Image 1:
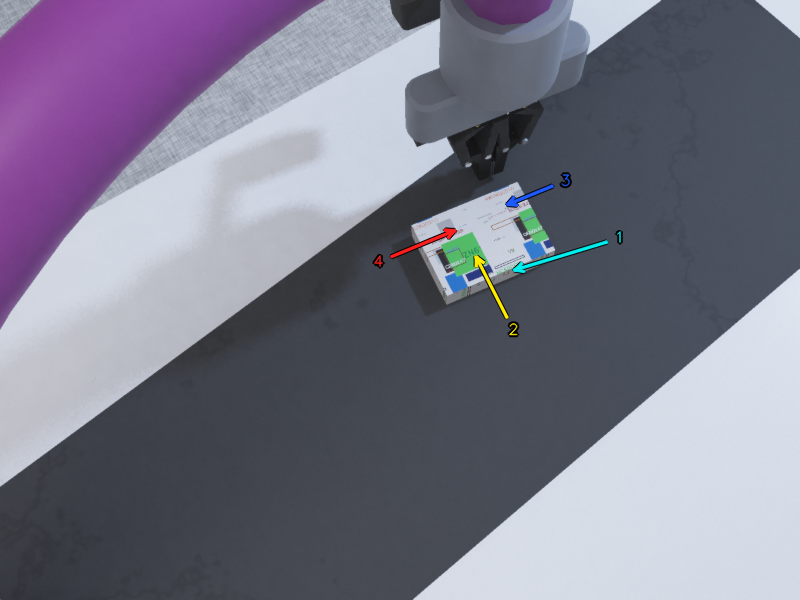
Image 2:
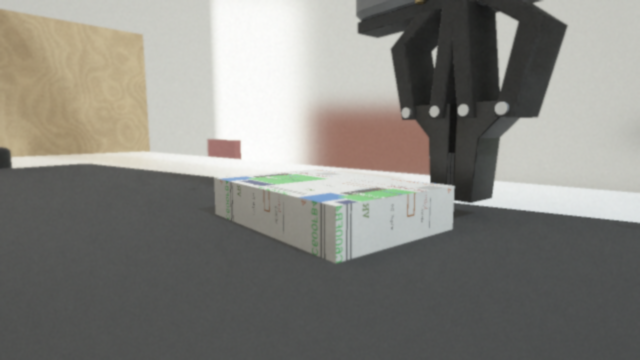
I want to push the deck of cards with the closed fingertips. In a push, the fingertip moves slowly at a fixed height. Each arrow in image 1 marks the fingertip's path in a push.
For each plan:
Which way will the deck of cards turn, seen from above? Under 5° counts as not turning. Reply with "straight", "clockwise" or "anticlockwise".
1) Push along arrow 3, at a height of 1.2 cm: anticlockwise
